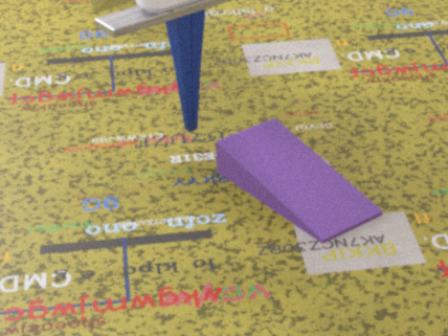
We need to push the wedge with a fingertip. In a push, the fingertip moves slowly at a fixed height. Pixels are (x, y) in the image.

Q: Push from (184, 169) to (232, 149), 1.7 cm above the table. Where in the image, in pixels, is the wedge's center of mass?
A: (283, 173)

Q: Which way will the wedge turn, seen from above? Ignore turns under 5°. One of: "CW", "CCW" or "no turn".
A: CW
